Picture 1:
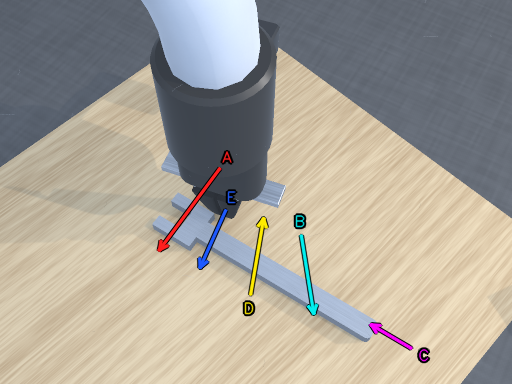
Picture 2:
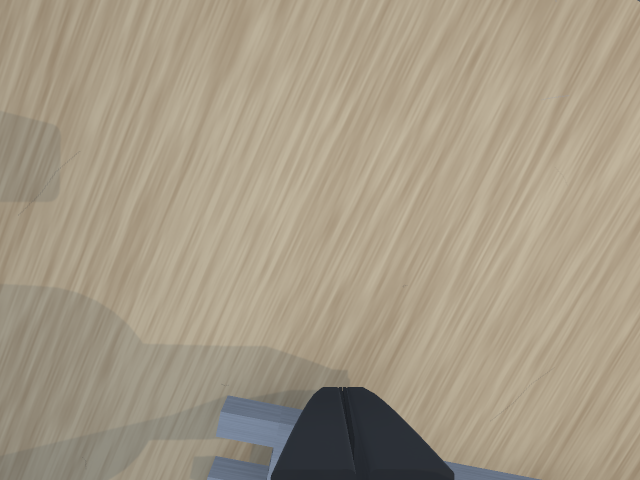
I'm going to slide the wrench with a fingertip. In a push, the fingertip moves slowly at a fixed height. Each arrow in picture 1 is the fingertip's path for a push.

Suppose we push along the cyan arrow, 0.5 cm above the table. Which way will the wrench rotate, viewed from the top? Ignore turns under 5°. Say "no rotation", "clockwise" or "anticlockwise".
clockwise
